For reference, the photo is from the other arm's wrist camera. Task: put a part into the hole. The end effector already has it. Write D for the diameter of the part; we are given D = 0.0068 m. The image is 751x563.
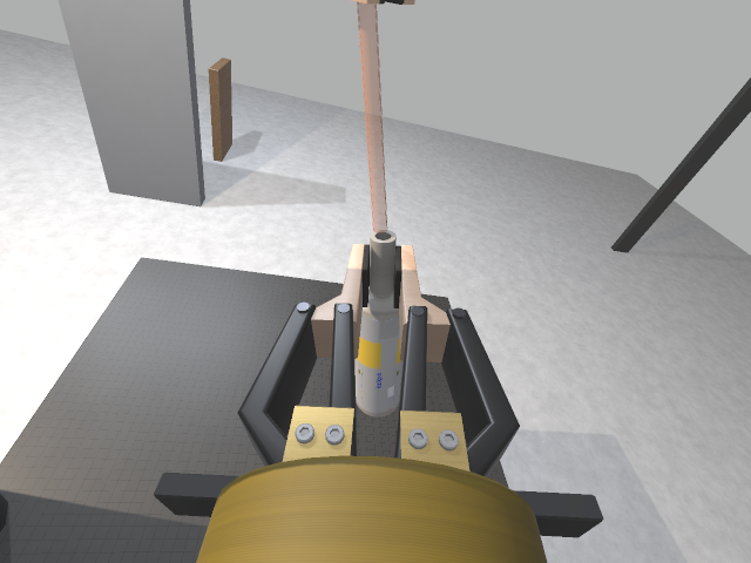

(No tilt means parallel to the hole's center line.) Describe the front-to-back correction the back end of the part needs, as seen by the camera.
Leaning toward the camera

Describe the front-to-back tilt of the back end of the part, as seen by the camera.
Leaning away from the camera

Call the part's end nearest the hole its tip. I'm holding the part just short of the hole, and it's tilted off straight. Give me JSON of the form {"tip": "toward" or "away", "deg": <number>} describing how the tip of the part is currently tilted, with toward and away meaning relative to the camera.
{"tip": "toward", "deg": 6.2}

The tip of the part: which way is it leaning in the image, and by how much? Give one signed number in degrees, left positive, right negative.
-4.7°

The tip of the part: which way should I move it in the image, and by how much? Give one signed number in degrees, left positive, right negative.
4.7°

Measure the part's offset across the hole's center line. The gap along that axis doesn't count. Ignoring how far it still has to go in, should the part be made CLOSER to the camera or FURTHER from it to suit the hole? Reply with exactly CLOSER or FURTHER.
CLOSER

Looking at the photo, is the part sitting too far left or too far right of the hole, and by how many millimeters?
Too far left, 1 mm
